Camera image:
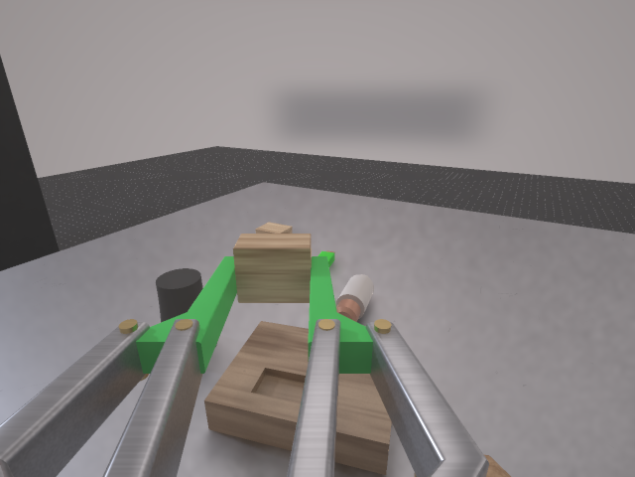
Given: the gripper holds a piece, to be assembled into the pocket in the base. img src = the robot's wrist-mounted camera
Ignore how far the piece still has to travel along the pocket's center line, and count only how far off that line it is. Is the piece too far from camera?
Yes
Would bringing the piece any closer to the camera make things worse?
No
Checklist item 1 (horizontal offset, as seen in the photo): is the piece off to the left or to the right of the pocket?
Left
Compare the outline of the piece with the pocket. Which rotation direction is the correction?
Clockwise
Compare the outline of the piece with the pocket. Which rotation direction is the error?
Counterclockwise
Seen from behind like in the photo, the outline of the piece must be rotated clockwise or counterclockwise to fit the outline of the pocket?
clockwise
